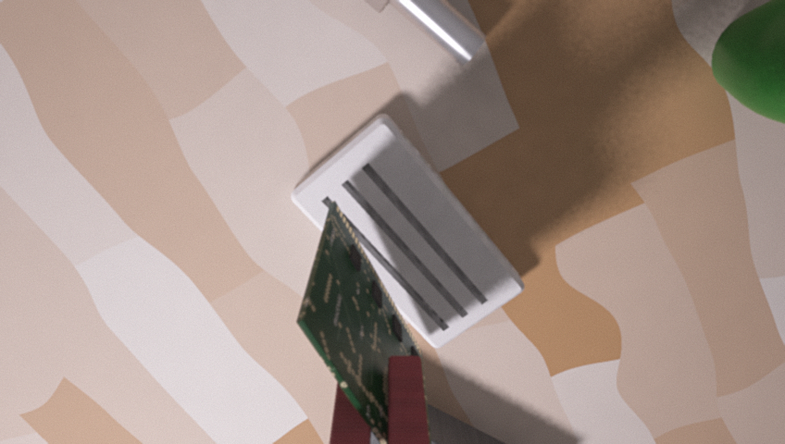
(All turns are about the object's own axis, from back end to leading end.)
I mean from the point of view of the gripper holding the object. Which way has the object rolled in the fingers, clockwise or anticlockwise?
anticlockwise
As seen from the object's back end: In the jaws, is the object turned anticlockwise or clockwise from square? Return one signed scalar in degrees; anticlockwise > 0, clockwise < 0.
+27
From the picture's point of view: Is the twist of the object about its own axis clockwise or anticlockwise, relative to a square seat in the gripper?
anticlockwise
